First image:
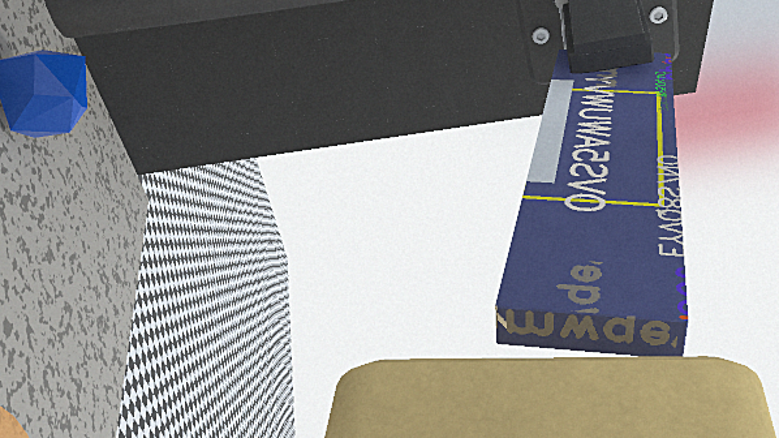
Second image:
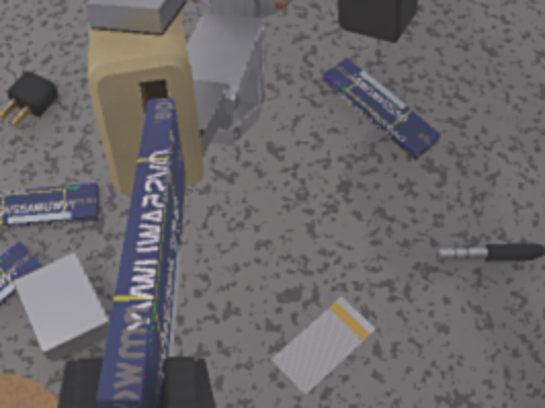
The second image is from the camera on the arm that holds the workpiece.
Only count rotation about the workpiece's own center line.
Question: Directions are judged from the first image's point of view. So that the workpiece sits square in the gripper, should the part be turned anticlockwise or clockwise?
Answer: anticlockwise
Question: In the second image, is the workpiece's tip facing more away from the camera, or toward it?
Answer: away
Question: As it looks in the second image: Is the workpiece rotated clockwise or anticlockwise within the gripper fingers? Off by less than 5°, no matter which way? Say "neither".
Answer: anticlockwise
